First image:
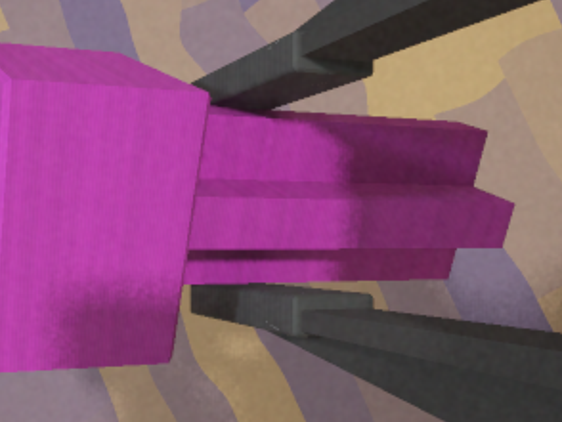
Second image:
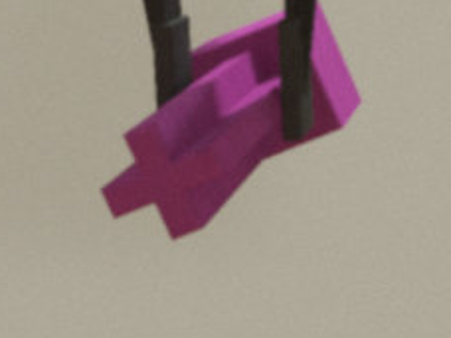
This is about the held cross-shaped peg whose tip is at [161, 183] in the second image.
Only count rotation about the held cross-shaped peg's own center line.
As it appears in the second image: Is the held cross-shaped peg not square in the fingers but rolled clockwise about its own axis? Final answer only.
no
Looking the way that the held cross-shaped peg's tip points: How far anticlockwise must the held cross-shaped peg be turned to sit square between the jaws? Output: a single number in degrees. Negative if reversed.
20
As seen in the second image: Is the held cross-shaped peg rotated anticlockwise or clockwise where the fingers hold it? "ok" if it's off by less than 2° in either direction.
anticlockwise
